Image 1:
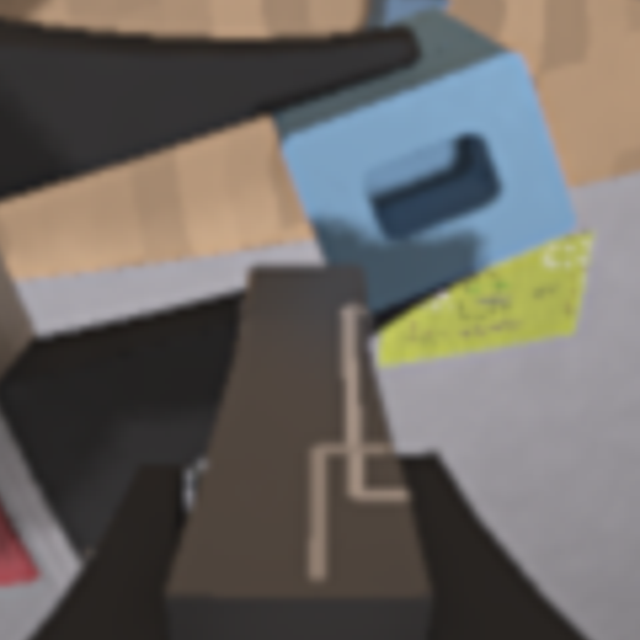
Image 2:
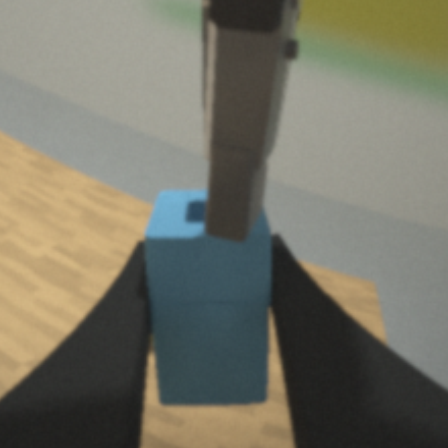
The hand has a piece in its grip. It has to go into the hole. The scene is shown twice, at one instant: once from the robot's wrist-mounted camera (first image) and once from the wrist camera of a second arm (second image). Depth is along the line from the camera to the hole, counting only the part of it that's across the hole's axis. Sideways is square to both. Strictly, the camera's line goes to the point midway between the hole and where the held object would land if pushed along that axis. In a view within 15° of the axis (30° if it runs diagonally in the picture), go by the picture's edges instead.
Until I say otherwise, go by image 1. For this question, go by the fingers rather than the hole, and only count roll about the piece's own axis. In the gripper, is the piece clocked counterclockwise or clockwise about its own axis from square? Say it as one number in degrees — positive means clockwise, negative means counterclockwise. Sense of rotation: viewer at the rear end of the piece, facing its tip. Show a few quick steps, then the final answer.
Across its tip, its midline runs from (250, 290) to (362, 290)
Square in the fingers, that would run from (250, 291) to (362, 288)
So it's rolled about 2° clockwise
Answer: 2

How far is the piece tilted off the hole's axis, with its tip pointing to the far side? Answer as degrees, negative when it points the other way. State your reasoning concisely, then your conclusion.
Tip at (306, 290)
30 mm back along its center line: (303, 462)
If it were straight, that would be at (344, 412)
The difference has a component of 30.8 px to the far side
At about 10.6 px/mm, that's 30.8 / 10.6 = 2.9 mm
Its rear end leans asin(2.9 / 30) = 6° that way, so its tip points to the near side
Answer: -6

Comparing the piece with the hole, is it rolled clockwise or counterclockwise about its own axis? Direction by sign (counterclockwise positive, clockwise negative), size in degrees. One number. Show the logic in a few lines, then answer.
Across its tip, its midline runs from (250, 290) to (362, 290)
Matched to the hole, that would run from (253, 305) to (359, 274)
So it's rolled about 19° clockwise
Answer: -19

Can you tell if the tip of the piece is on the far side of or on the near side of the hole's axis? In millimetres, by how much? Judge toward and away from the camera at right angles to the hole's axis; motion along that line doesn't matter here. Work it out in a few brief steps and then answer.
Image 1: tip at (306, 290), hole at (433, 187)
Image 2: tip at (234, 222), hole at (208, 209)
Let g be the gap along the axis, d the offset away from image 1's camera, and s the offset to the right in image 1
s ≈ -16.7 mm
In image 1 it looks 0.8 mm out along the axis: 0.33 g + 0.93 d + 0.18 s = 0.8
In image 2 it looks -2.3 mm out along the axis: 0.94 g + 0.03 d + 0.34 s = -2.3
Solving: g = 3.5 mm, d = 2.8 mm
Answer: 2.8 mm to the far side

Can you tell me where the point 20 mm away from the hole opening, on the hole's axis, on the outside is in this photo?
(477, 244)

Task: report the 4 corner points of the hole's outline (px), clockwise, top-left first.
(359, 175), (481, 127), (506, 199), (385, 246)

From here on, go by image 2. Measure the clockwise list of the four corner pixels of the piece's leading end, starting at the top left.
(225, 203), (262, 210), (243, 243), (202, 234)

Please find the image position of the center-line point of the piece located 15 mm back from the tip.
(243, 138)

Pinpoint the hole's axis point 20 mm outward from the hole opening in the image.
(203, 111)

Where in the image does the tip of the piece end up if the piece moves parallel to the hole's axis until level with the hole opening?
(234, 241)

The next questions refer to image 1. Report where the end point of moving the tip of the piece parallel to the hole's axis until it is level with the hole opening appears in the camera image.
(303, 279)
